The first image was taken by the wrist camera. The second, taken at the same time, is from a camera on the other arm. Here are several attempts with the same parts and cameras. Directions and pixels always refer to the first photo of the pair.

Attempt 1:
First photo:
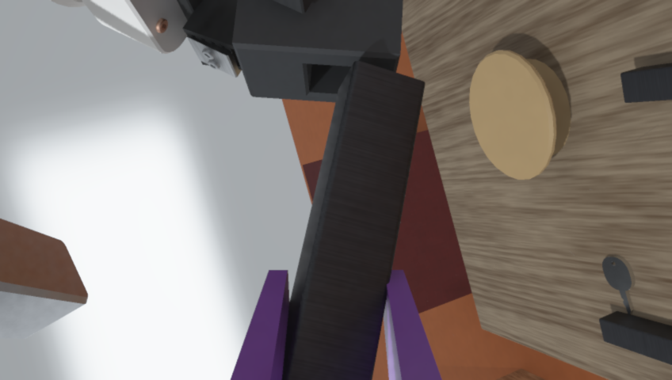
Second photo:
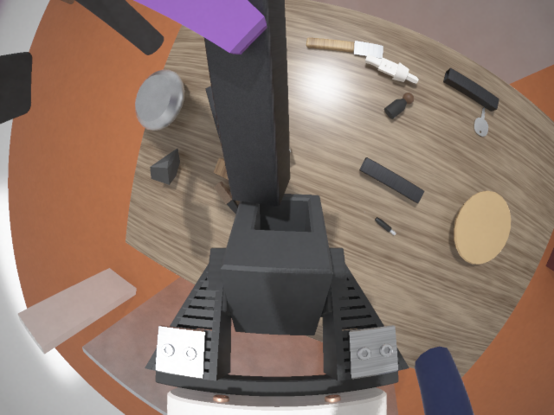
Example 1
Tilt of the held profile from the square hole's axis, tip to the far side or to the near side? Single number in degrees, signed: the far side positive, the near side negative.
4
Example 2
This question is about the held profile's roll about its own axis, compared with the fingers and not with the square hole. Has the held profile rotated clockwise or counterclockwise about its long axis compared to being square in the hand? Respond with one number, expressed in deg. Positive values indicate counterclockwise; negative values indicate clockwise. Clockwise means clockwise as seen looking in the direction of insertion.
-14
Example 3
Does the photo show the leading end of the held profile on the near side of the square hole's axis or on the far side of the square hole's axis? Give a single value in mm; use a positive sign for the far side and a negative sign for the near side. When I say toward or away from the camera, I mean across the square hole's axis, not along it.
-8.9
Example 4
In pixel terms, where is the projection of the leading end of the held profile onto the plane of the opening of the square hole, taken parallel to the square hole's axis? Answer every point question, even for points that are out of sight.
(380, 72)

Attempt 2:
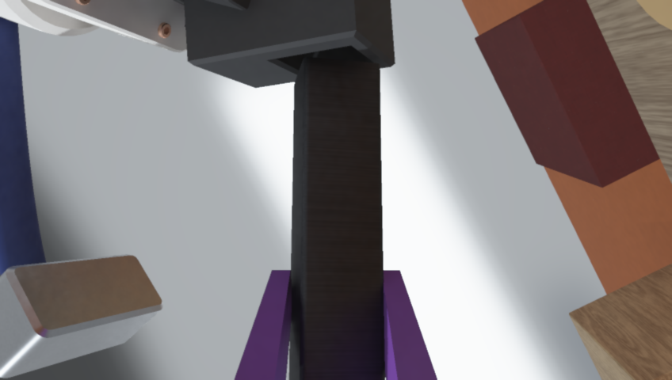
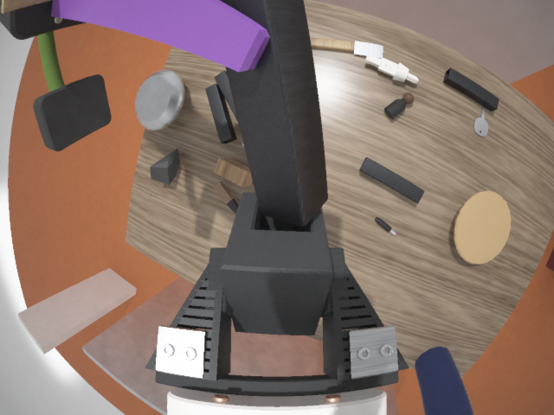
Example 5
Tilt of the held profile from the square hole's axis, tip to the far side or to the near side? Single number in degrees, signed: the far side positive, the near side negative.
10
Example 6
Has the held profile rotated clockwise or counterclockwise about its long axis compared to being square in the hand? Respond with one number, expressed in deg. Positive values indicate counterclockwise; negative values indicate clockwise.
-12
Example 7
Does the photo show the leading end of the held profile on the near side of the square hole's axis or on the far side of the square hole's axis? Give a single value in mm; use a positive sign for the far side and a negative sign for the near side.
3.8
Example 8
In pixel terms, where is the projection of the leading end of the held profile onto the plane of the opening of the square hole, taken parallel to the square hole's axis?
(334, 66)
